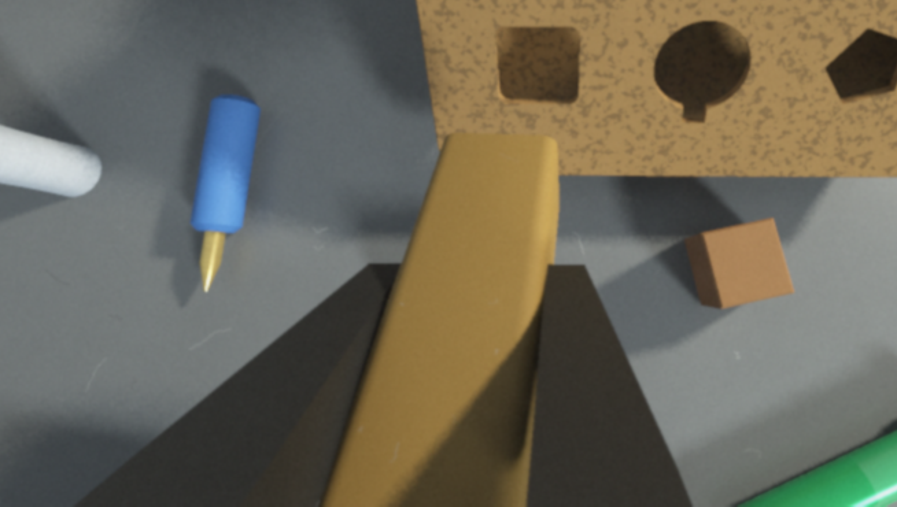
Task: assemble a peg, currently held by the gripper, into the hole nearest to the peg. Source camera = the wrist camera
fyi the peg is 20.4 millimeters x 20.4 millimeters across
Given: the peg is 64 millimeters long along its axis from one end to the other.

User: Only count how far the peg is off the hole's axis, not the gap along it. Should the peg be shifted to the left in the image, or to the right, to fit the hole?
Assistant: It should be shifted to the right.
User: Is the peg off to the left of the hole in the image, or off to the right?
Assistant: It's off to the left.
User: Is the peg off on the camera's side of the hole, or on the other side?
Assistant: the other side
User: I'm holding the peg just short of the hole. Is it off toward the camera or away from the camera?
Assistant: It's off away from the camera.
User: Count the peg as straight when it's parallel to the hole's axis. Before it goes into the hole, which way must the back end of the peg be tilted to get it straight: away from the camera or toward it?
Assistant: The back end must be tilted 9° toward the camera.
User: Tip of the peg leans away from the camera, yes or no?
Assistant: No
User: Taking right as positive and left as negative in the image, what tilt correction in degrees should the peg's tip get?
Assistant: -2°
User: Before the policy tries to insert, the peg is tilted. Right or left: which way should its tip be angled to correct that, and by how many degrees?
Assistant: Left, 2 degrees
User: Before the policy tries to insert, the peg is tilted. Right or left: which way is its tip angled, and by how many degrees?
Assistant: Right, 2 degrees
